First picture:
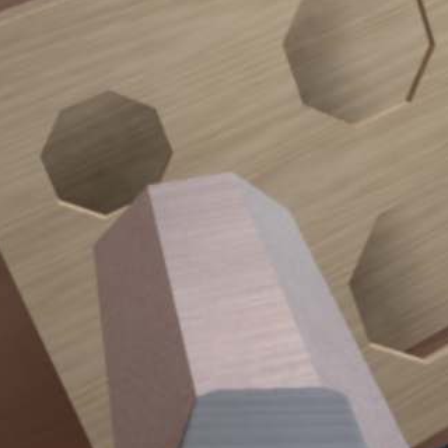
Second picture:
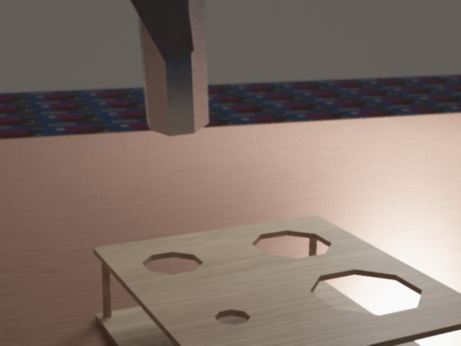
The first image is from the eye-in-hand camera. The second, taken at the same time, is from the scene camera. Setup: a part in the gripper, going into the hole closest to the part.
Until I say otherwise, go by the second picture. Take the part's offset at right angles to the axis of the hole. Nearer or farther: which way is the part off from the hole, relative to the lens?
Farther

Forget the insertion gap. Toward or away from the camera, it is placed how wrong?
Too far away from the camera

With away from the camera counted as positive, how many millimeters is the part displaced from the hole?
2 mm

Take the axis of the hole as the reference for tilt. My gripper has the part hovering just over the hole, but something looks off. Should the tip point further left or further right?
Further left.

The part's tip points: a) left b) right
b

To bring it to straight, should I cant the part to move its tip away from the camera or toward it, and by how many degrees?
Tip toward the camera, 17°

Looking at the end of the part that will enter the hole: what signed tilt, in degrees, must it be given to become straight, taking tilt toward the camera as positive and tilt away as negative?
17°

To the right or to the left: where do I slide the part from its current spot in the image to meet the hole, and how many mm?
To the left, 3 mm

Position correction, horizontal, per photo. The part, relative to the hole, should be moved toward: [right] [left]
Left

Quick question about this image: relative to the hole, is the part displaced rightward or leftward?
It's displaced rightward.
